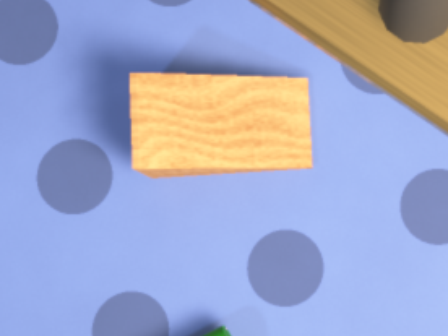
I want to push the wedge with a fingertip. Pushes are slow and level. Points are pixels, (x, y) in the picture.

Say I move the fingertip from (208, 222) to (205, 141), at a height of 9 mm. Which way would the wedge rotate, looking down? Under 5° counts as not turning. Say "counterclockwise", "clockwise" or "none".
none

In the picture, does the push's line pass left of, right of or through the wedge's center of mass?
Through it

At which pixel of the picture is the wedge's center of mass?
(203, 125)
